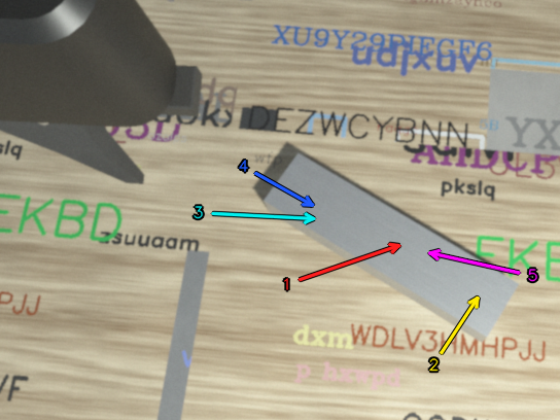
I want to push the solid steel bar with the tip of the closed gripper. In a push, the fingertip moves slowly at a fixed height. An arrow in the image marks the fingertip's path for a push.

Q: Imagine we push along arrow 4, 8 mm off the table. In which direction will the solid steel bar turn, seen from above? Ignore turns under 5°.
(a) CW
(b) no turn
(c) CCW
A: b
